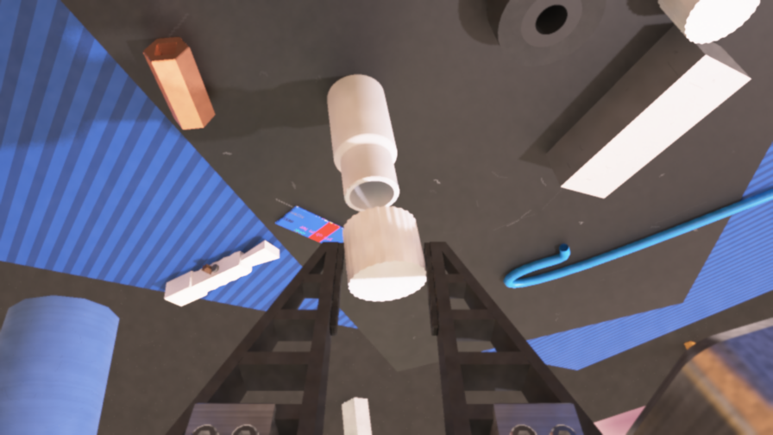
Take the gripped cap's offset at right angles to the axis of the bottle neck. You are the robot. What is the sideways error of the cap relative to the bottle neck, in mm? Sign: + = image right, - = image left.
+0.6 mm
